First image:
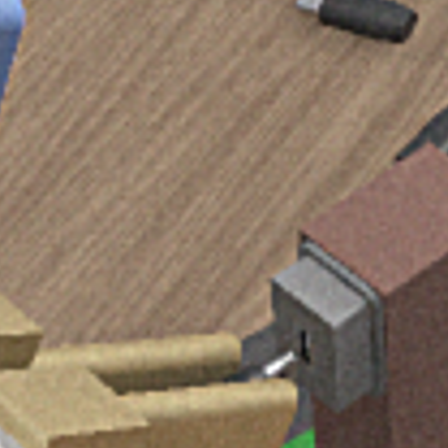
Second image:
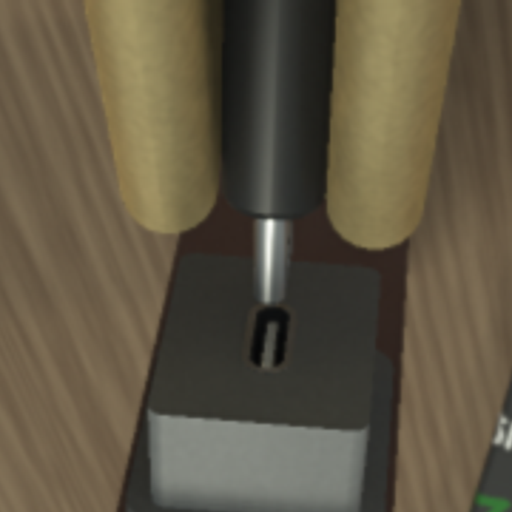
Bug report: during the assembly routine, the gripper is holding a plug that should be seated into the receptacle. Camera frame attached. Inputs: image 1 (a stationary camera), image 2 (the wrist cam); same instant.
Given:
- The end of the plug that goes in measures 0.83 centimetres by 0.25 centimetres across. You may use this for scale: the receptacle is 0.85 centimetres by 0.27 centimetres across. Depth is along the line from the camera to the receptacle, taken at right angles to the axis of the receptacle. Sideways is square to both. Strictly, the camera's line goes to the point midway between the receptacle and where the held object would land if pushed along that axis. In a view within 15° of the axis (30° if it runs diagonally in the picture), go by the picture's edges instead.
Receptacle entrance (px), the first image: [304, 346]
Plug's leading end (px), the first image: [293, 368]
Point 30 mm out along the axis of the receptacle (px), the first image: [171, 438]
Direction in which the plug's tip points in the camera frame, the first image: [0.74, -0.48, 0.46]
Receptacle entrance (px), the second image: [269, 337]
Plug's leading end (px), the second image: [272, 276]
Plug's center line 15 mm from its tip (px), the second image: [281, 57]
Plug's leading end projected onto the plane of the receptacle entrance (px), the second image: [270, 314]
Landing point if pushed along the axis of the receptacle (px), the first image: [306, 359]

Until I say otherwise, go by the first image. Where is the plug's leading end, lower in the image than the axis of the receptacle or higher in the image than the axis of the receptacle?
Lower

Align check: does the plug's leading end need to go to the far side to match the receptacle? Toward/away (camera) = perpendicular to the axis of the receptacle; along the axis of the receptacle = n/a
No

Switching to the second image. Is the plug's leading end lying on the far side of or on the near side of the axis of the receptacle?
Far side

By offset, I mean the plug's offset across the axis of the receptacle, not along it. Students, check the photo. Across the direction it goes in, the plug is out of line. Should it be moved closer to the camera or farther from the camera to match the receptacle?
Closer
